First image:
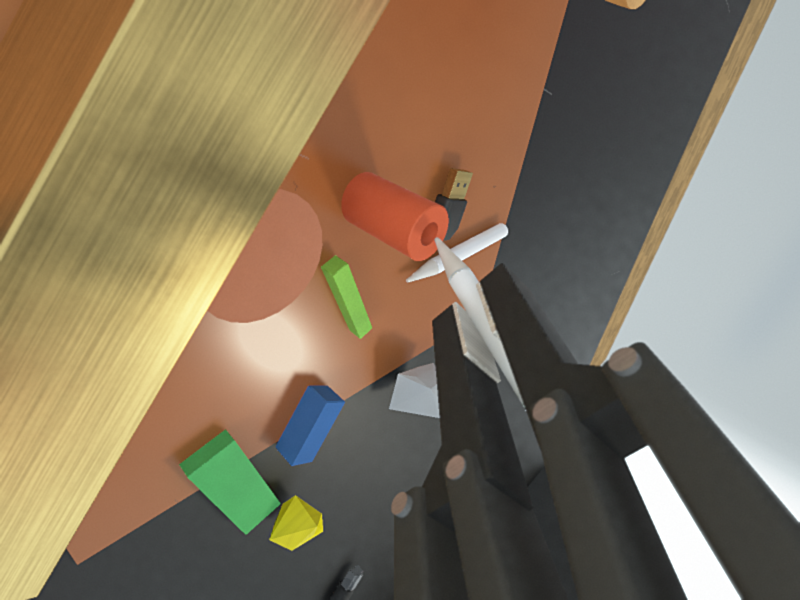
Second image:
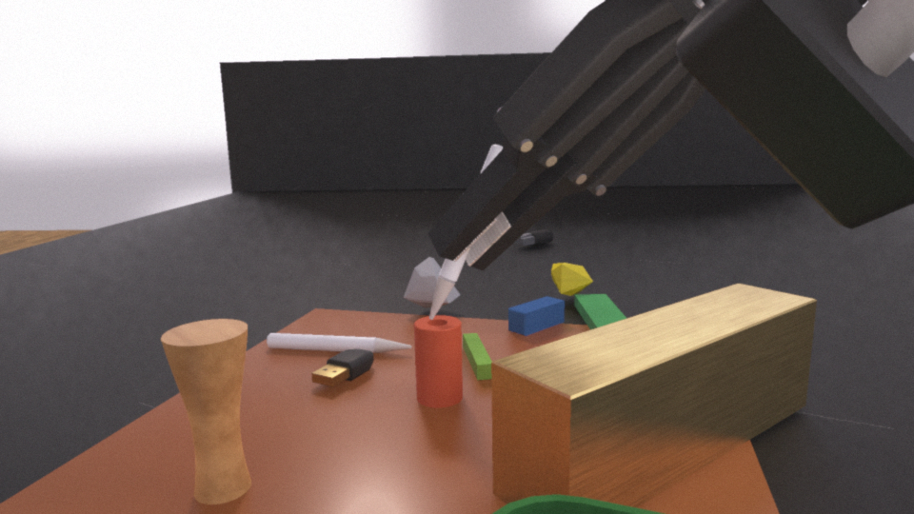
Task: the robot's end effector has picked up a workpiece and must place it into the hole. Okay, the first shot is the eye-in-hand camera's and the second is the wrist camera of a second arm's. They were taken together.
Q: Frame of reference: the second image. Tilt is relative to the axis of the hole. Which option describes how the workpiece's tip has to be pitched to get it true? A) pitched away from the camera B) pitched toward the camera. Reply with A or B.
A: A
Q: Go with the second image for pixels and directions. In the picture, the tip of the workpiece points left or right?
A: left
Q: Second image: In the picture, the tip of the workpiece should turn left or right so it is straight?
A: right
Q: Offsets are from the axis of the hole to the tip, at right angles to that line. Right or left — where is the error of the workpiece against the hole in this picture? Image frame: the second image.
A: Left
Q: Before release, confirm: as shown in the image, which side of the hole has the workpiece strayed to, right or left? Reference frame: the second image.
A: Left
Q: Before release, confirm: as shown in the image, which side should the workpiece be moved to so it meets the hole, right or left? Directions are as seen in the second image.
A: Right
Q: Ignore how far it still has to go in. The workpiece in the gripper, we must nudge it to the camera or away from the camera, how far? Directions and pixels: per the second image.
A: To the camera, 4 mm.
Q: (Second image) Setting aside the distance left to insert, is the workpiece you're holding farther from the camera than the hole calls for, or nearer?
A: Farther
